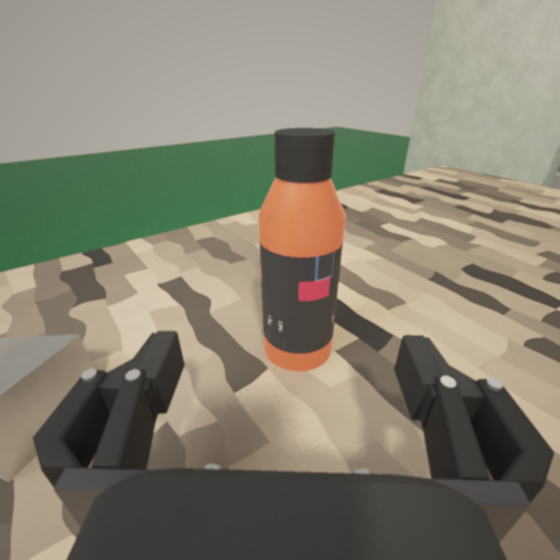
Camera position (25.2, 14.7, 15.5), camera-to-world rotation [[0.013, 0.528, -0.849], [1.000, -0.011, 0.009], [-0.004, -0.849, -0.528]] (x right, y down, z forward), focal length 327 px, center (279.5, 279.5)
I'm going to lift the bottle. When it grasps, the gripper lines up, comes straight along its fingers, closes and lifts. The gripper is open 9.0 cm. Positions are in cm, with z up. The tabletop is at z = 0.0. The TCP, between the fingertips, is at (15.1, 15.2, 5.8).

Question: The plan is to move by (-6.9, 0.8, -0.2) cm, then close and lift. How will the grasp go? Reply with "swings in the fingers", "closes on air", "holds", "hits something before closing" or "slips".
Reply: holds
